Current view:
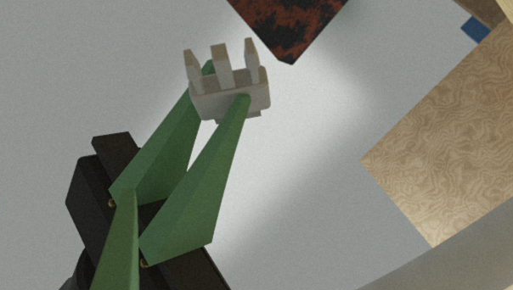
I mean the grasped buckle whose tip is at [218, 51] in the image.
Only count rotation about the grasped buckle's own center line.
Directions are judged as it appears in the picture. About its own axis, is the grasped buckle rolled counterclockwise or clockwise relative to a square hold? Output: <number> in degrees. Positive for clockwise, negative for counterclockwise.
25.4

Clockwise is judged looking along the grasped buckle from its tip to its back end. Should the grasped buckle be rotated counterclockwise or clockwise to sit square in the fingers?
counterclockwise

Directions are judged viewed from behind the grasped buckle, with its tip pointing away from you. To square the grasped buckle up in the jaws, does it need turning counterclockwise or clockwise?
clockwise
